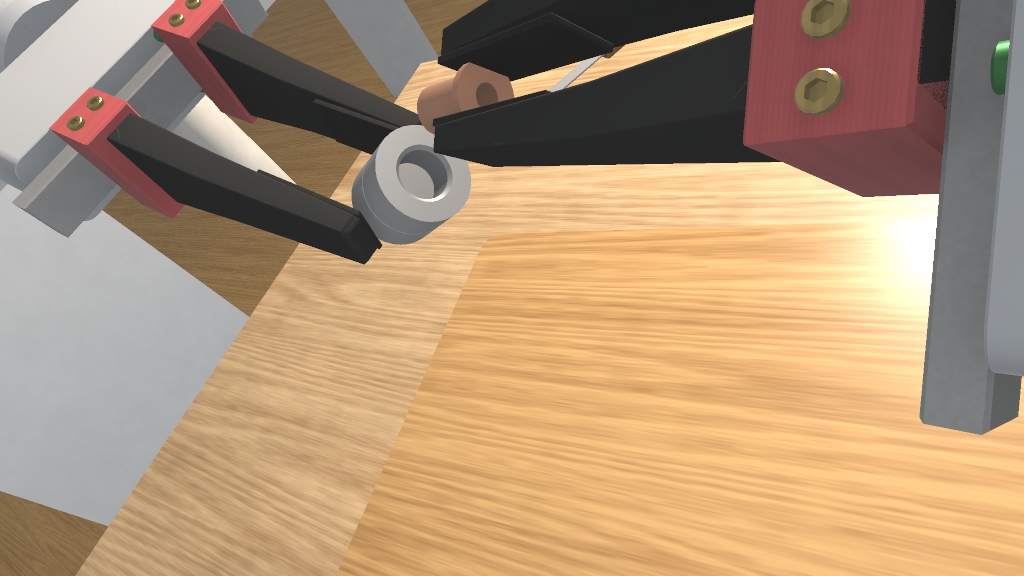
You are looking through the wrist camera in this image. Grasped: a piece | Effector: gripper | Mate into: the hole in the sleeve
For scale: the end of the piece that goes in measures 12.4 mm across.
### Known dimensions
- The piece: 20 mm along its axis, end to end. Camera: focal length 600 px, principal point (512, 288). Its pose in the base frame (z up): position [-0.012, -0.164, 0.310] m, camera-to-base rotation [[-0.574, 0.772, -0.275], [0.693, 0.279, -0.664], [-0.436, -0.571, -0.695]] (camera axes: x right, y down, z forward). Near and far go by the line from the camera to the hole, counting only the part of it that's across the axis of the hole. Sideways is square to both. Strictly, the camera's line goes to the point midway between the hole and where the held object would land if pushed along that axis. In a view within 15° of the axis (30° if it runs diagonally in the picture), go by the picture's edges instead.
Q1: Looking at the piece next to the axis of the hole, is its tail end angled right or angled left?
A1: right
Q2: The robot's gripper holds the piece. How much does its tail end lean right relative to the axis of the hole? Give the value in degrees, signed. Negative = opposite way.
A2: 19
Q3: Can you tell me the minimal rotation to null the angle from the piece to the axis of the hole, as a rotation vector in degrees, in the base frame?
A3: [18, 2, 4]
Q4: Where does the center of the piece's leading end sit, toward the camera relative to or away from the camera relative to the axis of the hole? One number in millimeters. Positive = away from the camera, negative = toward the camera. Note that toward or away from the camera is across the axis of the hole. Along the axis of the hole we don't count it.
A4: 11.5
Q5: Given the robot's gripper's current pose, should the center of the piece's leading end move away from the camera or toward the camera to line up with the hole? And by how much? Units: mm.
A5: toward, 11.5 mm
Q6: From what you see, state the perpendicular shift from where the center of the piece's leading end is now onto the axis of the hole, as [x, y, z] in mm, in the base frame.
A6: [11.5, 5.8, -5.6]
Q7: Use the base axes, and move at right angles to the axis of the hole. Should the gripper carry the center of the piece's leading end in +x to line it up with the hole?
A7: yes
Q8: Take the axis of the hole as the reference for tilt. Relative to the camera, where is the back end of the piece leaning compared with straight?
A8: Toward the camera
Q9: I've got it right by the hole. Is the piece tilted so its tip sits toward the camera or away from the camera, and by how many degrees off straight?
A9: Tip away from the camera, 2°
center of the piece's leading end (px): (437, 110)
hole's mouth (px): (425, 172)
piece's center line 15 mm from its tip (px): (474, 100)
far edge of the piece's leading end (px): (452, 96)
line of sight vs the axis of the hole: 30°
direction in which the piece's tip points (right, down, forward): [-0.66, -0.06, 0.74]
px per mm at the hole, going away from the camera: 3.4
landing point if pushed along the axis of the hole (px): (427, 123)
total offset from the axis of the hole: 14.0 mm
